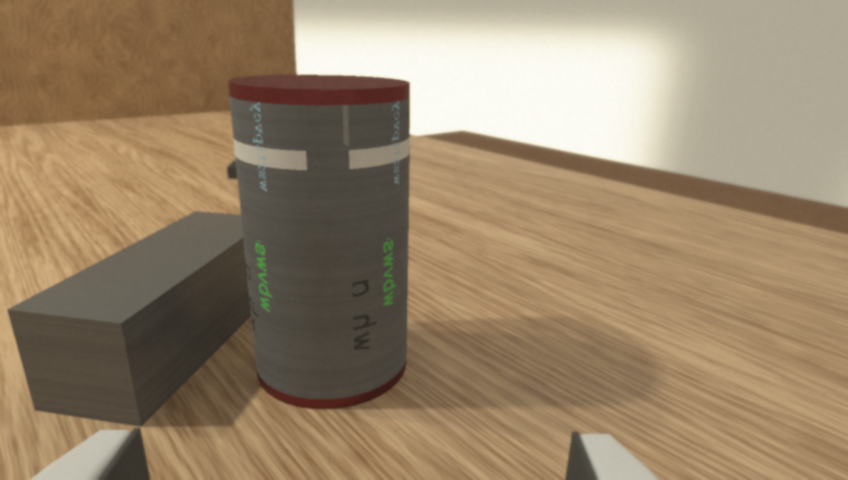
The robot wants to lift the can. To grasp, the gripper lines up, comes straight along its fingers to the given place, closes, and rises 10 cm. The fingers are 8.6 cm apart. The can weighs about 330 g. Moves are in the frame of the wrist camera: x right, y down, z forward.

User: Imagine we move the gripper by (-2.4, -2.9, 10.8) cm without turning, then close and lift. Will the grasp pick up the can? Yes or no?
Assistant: Yes

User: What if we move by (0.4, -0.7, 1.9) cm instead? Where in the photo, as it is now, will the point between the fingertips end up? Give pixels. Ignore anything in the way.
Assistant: (383, 396)

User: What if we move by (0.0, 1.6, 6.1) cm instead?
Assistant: (381, 431)

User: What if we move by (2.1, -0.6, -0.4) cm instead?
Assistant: (463, 433)

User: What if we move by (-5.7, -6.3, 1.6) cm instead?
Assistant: (124, 156)

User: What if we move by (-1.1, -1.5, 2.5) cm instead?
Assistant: (325, 356)

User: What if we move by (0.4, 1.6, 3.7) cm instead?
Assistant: (389, 459)
